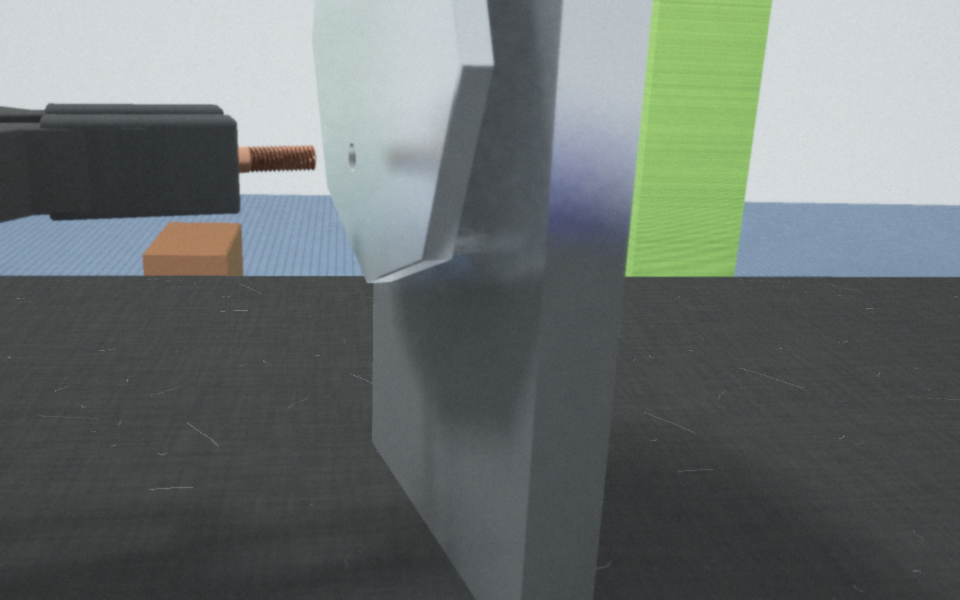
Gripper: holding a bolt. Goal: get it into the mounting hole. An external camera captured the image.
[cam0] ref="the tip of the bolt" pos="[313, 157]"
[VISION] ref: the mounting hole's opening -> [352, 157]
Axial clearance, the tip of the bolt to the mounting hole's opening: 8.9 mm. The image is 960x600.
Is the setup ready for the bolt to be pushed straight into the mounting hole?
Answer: Yes. It's lined up and straight, so slide it straight in.
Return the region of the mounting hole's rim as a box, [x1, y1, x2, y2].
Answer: [348, 142, 355, 171]
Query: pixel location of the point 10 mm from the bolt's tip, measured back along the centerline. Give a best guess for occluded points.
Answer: [268, 159]
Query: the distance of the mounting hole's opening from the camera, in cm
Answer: 20.7 cm
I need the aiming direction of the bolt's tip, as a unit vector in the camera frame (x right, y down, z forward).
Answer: [0.90, -0.09, 0.42]
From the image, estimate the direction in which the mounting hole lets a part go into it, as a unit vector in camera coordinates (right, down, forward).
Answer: [0.92, -0.08, 0.39]
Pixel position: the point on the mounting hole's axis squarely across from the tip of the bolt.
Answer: [313, 157]
